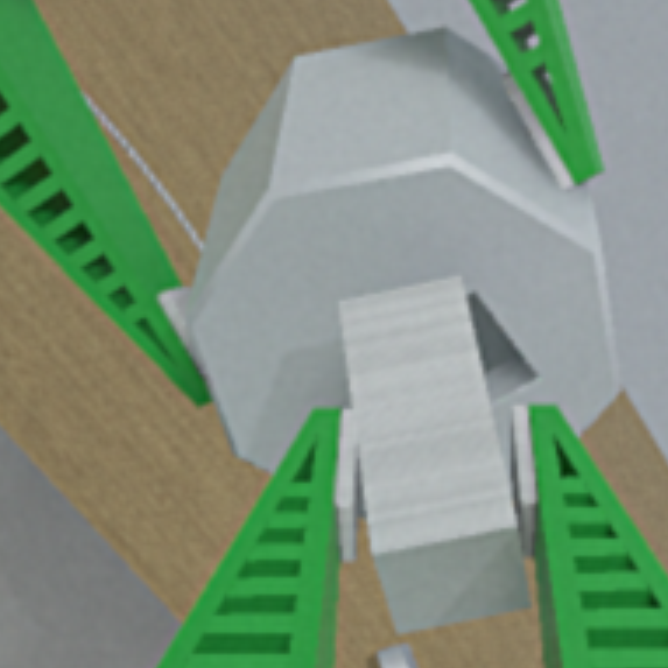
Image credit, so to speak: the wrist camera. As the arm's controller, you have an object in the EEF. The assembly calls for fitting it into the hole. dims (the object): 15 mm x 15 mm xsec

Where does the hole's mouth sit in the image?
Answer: (456, 365)
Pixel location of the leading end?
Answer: (410, 333)
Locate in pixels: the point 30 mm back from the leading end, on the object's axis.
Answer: (443, 520)
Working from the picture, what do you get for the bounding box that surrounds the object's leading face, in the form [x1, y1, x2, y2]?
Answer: [338, 276, 476, 386]
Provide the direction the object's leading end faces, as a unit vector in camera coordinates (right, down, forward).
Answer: [-0.12, -0.74, 0.66]
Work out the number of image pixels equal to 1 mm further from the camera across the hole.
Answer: 6.1
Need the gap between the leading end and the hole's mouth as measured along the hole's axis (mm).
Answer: 10.5 mm
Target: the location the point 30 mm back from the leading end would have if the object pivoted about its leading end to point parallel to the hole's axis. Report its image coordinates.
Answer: (408, 483)
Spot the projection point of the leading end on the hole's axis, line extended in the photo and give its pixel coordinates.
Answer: (458, 410)
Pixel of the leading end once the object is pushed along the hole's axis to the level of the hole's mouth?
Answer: (410, 290)
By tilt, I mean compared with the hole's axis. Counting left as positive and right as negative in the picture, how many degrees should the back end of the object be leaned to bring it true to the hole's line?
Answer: 7°
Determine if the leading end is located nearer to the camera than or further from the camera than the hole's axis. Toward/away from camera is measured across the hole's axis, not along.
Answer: nearer
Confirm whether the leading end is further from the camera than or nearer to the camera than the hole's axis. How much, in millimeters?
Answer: nearer, 12.0 mm
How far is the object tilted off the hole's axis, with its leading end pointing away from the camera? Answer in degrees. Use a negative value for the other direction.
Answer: -11
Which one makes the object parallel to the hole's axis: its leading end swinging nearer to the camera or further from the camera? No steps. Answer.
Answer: further
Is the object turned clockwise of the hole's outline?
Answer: Yes.
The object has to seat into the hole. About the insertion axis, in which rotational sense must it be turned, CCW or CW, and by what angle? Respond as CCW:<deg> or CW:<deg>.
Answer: CCW:24
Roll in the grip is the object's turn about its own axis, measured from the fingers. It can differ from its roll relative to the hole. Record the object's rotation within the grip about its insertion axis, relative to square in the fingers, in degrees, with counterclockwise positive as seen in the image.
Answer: +8°
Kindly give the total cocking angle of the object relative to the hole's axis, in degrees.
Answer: 13 degrees
